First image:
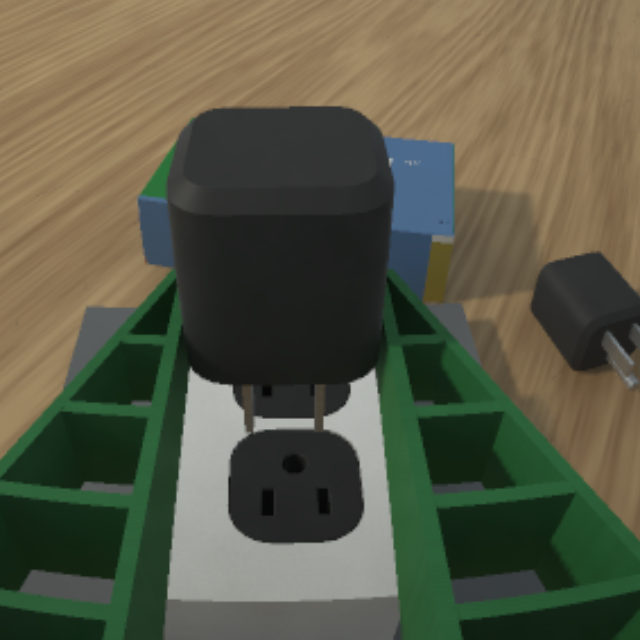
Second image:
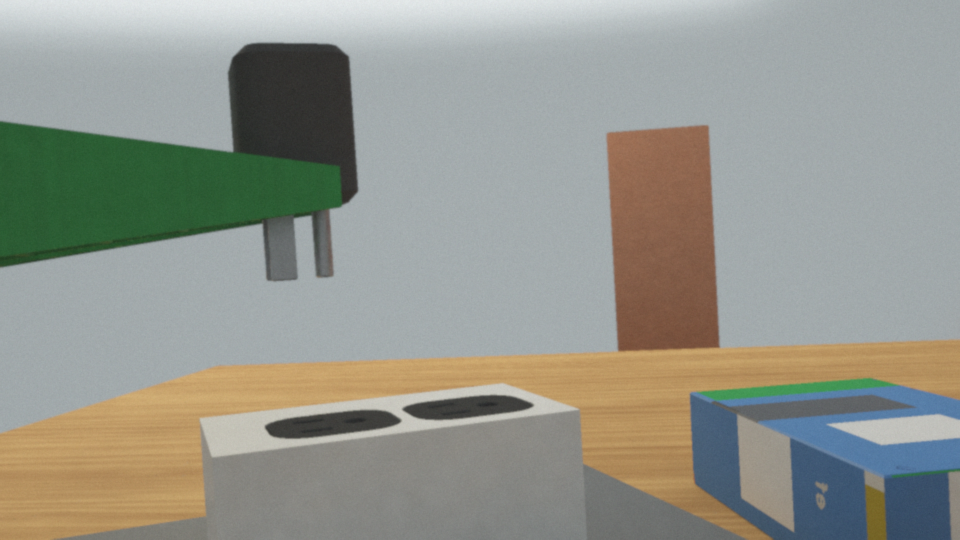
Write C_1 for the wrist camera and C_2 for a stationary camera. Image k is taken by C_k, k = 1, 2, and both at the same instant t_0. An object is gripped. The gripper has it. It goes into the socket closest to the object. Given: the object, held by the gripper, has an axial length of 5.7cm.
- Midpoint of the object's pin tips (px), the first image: (284, 400)
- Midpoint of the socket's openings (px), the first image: (295, 483)
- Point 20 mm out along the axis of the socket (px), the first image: (296, 433)
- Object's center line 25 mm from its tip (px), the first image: (282, 307)
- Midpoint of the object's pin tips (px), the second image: (302, 279)
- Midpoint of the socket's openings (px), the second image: (332, 423)
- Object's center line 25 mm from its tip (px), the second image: (295, 181)
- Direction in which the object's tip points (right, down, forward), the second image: [0.07, 1.00, 0.02]
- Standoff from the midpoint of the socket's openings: 37 mm
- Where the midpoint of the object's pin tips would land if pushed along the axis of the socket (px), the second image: (311, 423)
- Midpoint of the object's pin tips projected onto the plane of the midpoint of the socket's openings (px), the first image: (283, 500)

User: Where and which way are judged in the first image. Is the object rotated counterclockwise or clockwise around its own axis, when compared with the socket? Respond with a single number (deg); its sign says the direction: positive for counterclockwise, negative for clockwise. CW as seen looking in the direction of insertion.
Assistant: -1

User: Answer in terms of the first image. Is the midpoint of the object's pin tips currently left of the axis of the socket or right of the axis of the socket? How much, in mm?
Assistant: 3 mm left

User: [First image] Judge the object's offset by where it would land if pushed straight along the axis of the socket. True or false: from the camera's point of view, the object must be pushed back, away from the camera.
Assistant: True

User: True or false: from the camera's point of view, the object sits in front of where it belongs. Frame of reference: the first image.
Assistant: True

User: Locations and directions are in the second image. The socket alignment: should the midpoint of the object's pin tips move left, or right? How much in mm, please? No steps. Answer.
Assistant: 5 mm right
